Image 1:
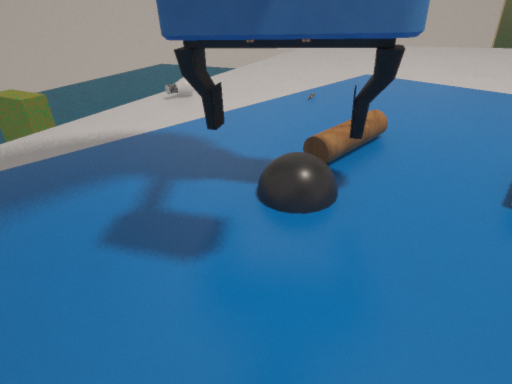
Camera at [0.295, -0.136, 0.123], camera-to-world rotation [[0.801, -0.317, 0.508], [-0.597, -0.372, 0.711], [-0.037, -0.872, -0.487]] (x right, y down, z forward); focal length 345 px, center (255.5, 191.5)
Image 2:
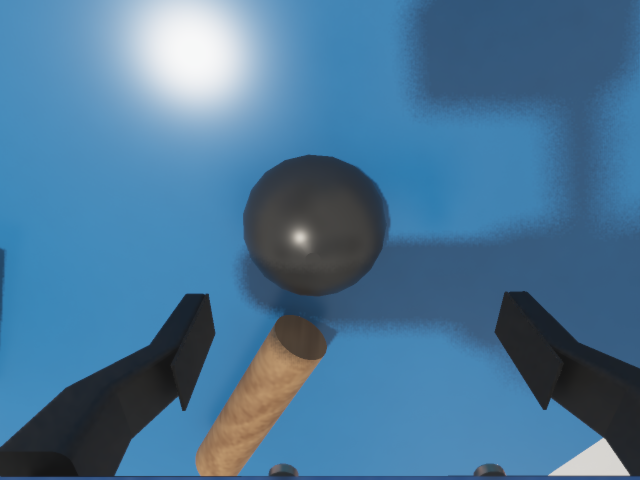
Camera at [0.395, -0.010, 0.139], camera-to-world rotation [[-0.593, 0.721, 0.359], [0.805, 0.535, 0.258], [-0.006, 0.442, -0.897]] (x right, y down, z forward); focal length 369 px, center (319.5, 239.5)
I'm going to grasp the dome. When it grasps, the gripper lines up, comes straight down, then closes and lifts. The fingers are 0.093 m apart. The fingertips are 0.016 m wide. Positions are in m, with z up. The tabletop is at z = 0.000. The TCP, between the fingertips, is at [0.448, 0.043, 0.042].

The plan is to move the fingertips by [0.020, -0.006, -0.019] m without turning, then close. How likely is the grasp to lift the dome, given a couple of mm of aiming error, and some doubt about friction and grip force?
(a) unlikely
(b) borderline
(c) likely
a
